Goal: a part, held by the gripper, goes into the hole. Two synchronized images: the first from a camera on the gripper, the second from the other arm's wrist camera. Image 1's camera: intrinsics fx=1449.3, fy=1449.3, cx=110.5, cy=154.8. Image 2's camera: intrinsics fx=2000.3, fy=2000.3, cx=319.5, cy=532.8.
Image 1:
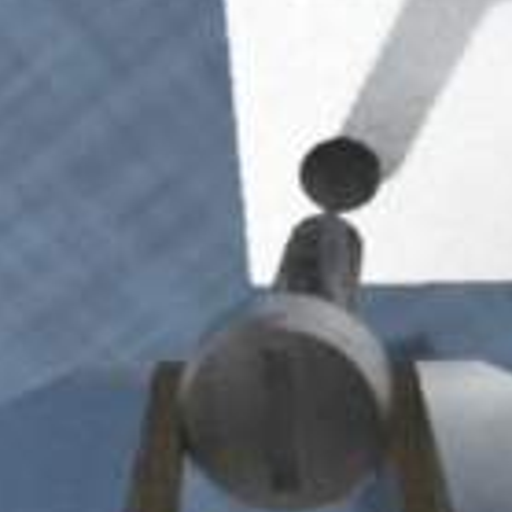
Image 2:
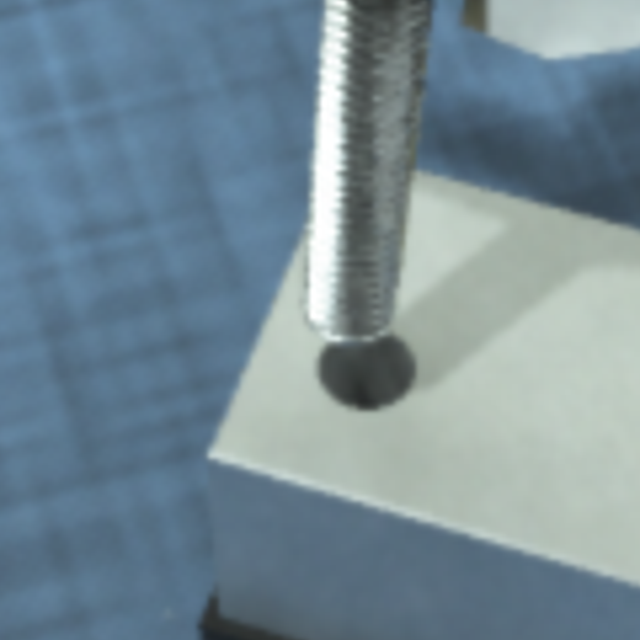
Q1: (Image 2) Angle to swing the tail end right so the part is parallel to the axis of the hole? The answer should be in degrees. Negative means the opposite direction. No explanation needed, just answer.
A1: -2

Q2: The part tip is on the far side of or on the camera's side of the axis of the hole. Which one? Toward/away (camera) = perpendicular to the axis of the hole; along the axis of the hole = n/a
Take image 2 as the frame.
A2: Camera's side

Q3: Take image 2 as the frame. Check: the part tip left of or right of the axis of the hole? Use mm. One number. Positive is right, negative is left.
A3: -1.8

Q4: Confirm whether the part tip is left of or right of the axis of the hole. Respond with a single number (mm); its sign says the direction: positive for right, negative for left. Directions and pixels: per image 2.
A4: -1.8

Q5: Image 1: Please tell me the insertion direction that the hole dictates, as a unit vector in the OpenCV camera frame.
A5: [0.18, -0.38, 0.91]

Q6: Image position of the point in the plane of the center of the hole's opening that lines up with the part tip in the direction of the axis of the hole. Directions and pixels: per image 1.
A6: (330, 199)

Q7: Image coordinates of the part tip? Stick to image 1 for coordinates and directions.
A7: (325, 249)

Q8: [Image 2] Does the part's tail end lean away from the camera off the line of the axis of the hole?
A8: Yes

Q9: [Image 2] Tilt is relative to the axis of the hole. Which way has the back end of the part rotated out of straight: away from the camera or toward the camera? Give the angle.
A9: Away from the camera, 10°

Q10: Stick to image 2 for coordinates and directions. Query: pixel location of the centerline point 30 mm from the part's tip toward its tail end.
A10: (378, 17)

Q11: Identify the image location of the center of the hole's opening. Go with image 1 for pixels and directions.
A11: (339, 175)

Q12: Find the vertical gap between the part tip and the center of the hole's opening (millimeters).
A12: 11.9 mm

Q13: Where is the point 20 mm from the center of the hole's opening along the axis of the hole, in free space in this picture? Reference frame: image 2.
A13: (374, 231)

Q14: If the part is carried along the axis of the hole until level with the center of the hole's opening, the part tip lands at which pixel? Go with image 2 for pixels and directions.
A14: (345, 389)

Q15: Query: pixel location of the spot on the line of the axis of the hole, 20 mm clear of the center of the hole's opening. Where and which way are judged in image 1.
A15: (330, 261)

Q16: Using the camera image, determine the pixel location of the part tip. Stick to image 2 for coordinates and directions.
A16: (348, 312)

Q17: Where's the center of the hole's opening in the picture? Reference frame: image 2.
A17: (366, 368)
